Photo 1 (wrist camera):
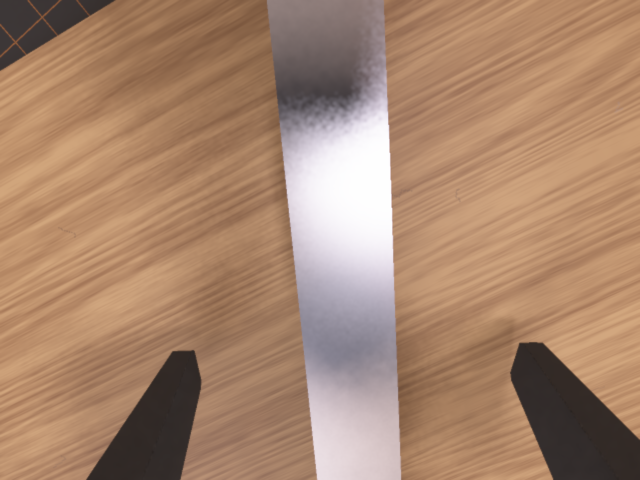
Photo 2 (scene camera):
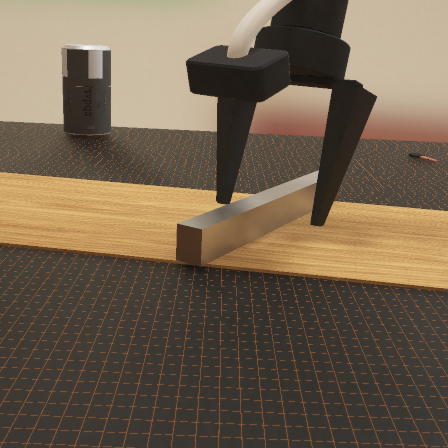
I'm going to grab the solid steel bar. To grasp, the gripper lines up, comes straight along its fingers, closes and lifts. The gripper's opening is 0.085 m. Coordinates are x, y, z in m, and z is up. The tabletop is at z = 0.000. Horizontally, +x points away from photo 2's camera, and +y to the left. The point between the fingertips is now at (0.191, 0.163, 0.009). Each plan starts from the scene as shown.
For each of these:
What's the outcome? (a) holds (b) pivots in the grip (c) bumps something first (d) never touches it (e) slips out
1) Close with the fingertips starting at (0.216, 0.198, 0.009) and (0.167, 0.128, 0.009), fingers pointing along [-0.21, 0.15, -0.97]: a
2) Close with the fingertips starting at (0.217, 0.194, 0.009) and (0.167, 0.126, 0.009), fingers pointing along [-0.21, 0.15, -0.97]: a
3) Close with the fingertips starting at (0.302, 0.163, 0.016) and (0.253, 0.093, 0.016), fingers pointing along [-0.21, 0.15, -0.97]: b
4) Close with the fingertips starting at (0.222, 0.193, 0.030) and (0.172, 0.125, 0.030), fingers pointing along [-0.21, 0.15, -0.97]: d
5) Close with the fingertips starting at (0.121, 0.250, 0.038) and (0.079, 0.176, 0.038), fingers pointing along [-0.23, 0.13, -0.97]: d
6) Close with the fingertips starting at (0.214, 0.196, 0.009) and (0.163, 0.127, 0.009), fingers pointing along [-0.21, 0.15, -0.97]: a
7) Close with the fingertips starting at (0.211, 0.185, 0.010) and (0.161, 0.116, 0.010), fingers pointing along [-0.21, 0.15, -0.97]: a
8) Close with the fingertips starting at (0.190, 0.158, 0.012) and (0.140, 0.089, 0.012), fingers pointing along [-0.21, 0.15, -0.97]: c
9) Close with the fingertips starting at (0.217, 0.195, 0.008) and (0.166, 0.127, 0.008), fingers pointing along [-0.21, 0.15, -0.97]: a
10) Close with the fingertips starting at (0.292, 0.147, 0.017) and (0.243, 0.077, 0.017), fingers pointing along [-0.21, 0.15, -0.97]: b
